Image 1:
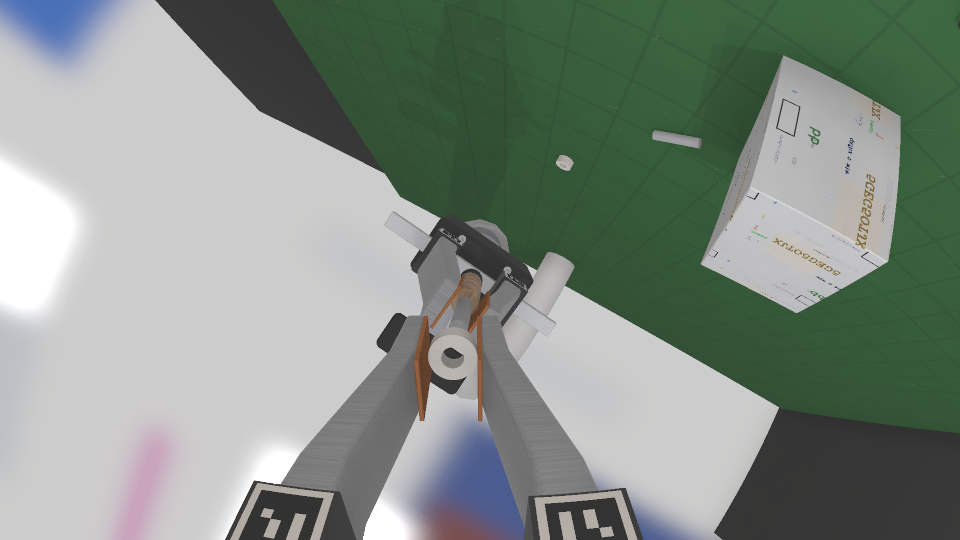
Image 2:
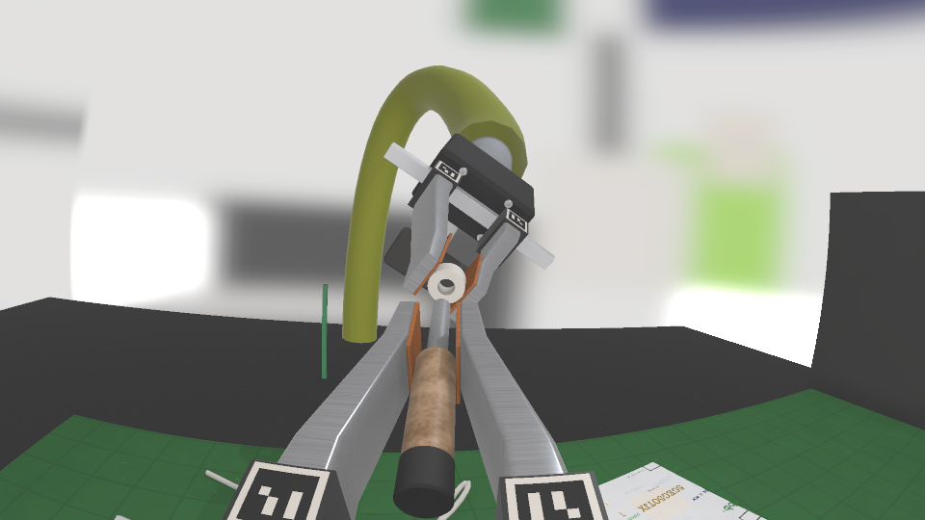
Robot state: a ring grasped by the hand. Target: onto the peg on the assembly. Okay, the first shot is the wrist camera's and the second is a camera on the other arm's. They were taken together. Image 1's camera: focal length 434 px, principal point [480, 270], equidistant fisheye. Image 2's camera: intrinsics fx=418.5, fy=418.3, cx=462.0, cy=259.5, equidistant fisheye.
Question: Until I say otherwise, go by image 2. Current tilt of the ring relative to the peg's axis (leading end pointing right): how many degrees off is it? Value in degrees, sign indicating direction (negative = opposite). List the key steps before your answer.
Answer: Leading end at [446, 287]
10 mm back along its center line: [448, 277]
If it were straight, that would be at [447, 277]
The difference has a component of 1.1 px right
At about 2.32 px/mm, that's 1.1 / 2.32 = 0.5 mm
Its tail end leans asin(0.5 / 10) = 3° that way, so its leading end points left
=> -3
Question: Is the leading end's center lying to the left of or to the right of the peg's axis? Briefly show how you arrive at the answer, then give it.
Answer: Leading end at [446, 287], peg at [441, 304]
Gap along the axis ≈ 10.0 mm
Pushed straight on, it lands at [445, 297]
Its miss has a component of 2.9 px right
Scale that way ≈ 2.57 px/mm
Offset = 2.9 / 2.57 = 1.1 mm
=> right
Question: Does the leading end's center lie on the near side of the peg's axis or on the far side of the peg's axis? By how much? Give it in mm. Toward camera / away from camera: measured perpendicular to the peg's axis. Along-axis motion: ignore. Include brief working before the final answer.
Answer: Leading end at [446, 287], peg at [441, 304]
Gap along the axis ≈ 10.0 mm
Pushed straight on, it lands at [445, 297]
Its miss has a component of 7.2 px to the near side
Scale that way ≈ 2.29 px/mm
Offset = 7.2 / 2.29 = 3.1 mm
=> near side, 3.1 mm
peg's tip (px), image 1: [457, 330]
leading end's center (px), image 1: [453, 348]
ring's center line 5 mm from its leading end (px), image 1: [453, 354]
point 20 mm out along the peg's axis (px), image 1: [452, 350]
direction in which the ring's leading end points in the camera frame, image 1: [-0.01, -0.20, 0.98]
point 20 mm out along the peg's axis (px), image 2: [443, 283]
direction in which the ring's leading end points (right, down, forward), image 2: [-0.05, 0.35, -0.93]
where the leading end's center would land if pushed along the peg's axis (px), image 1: [456, 339]
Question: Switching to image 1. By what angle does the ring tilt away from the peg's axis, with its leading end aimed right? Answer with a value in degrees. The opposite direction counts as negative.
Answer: -3
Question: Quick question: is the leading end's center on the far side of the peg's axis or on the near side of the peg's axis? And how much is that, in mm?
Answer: far side, 3.3 mm
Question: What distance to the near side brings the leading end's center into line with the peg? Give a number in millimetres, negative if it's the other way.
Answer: +3.3
